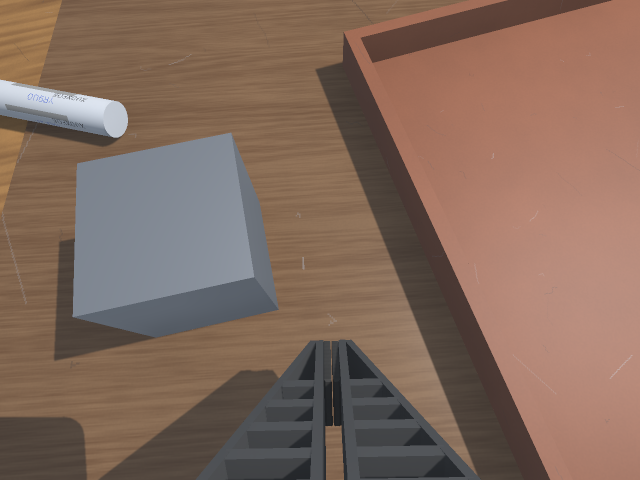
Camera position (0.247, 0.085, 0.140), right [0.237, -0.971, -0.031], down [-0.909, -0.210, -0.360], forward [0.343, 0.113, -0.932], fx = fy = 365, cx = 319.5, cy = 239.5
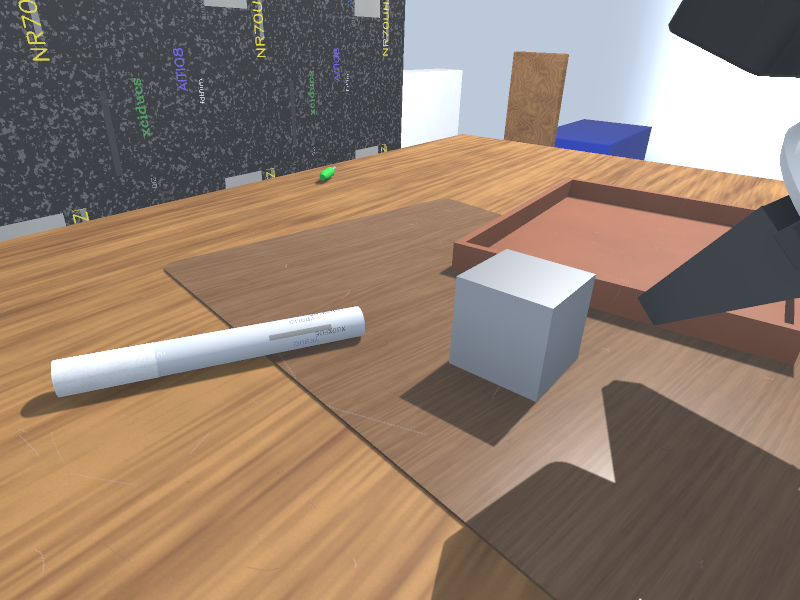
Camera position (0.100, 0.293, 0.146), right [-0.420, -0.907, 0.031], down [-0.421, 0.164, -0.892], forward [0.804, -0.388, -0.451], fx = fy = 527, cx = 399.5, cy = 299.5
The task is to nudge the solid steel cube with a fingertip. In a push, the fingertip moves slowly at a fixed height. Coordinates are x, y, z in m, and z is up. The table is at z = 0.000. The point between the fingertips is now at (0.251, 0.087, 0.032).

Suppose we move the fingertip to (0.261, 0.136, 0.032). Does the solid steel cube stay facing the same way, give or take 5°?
No.

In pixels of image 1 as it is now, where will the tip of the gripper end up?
(180, 290)

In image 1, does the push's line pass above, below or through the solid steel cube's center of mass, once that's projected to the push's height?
Below it

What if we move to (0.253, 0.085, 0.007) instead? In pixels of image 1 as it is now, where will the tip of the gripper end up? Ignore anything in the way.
(337, 363)

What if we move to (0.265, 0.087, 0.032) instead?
(341, 315)

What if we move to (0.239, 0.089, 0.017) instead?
(314, 405)

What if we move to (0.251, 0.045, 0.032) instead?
(483, 400)

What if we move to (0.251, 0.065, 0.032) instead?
(408, 381)

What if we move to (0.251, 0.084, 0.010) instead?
(337, 366)

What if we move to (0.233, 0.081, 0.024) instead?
(335, 433)
